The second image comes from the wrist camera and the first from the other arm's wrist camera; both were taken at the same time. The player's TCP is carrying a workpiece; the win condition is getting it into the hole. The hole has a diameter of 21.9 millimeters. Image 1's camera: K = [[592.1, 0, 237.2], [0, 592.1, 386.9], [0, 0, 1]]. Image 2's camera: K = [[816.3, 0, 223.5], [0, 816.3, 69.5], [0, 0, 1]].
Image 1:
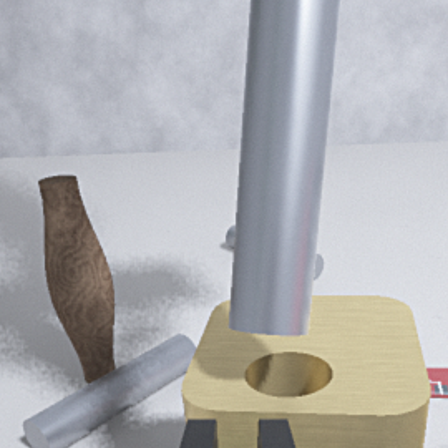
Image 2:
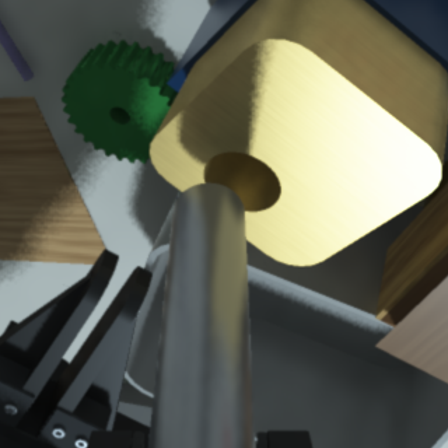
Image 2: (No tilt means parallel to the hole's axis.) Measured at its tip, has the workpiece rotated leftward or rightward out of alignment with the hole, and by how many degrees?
Leftward, 12°

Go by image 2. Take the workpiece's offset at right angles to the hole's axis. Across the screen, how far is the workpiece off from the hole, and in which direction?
5.0 mm to the left

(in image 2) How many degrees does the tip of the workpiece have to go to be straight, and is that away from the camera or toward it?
18°, toward the camera

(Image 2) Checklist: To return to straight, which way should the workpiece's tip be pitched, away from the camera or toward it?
The tip should be pitched 18° toward the camera.

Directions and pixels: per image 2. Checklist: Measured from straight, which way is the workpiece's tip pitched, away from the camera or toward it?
The tip is pitched 18° away from the camera.
